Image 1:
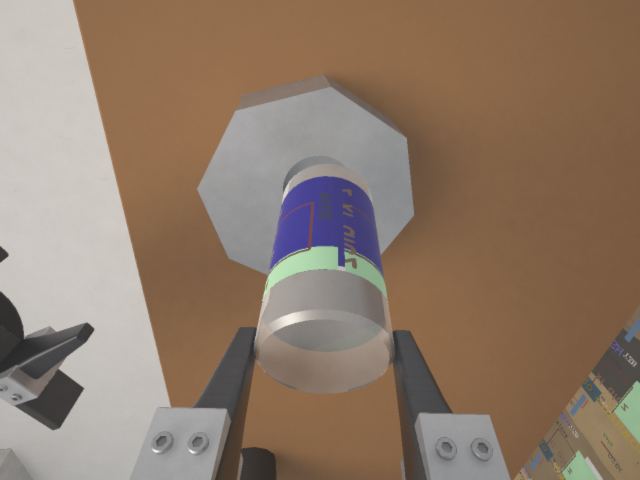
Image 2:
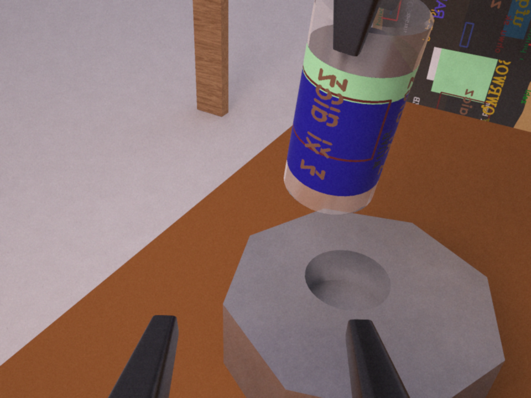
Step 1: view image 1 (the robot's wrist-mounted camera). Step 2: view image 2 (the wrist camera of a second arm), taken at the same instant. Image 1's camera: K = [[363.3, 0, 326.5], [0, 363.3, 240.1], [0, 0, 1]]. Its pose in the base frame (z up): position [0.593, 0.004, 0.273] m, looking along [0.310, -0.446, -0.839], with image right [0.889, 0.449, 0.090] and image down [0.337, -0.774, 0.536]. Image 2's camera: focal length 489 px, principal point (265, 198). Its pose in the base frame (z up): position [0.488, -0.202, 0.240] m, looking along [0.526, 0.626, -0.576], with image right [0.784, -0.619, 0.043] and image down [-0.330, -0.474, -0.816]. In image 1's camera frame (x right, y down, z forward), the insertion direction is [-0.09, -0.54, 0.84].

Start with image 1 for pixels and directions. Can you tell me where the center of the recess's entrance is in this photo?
(318, 189)
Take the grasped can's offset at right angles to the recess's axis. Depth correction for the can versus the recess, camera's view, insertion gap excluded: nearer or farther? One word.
farther
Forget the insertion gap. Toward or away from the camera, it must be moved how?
Away from the camera
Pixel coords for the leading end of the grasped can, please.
(327, 202)
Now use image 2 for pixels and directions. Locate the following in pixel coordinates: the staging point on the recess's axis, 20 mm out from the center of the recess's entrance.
(352, 251)
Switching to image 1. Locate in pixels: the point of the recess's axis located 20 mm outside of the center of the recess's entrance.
(320, 203)
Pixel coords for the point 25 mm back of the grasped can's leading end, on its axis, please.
(326, 231)
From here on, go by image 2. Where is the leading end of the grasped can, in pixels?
(328, 185)
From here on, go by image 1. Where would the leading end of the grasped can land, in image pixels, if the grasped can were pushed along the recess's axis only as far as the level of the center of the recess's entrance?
(319, 163)
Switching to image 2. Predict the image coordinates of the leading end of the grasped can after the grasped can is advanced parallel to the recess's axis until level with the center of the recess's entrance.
(316, 266)
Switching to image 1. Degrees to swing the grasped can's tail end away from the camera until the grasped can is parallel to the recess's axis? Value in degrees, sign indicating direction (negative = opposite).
-5.7
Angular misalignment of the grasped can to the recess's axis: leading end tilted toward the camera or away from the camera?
Toward
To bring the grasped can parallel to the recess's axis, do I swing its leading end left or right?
Left
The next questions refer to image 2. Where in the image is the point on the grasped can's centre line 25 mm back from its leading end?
(338, 145)
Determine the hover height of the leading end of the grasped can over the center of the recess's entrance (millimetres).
55.8 mm
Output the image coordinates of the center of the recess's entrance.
(347, 278)
